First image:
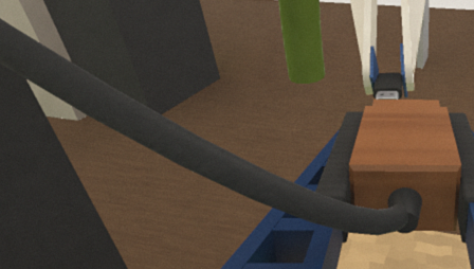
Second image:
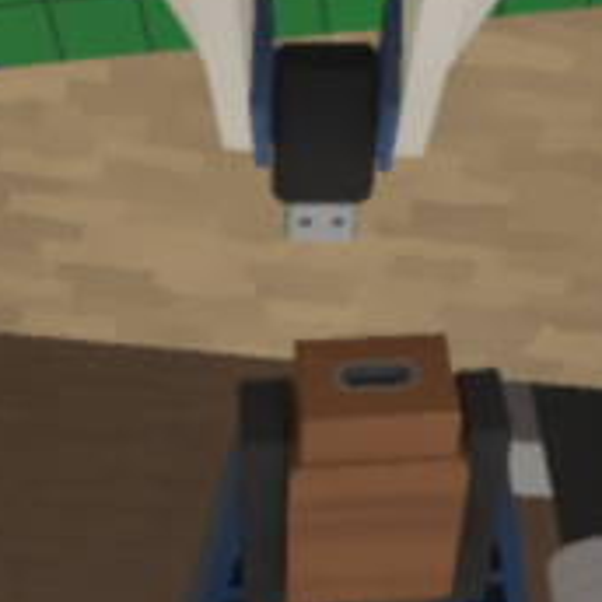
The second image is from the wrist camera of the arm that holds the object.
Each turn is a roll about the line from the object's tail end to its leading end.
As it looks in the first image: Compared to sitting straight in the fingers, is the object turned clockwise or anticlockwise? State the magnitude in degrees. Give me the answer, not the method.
4° clockwise
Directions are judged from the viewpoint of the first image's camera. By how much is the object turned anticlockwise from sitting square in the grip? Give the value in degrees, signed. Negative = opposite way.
-4
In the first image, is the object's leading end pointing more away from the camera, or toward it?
Toward
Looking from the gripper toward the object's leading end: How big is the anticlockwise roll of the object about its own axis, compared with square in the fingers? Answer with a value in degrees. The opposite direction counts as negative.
4
